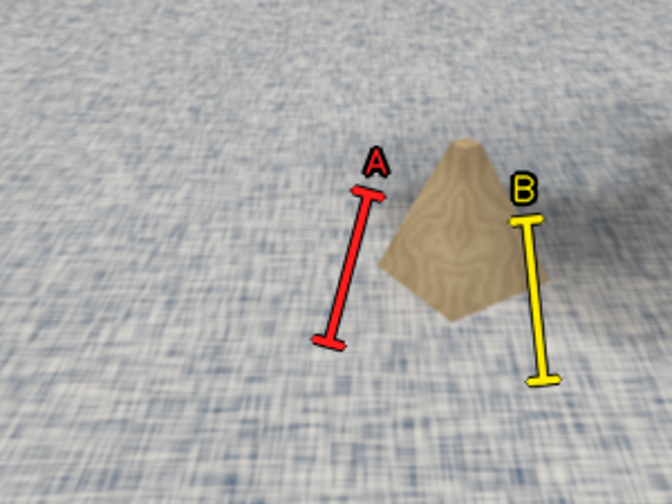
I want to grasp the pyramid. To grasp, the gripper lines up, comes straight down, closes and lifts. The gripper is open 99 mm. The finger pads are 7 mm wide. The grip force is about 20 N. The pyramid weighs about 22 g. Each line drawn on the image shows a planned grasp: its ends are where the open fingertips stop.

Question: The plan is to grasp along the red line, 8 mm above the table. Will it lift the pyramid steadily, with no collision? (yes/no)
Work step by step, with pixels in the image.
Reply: Open fingertips: (328, 342) and (368, 193)
Way in: clear.
Between the pads: nothing. They close 9 mm to the side of it.
Answer: no
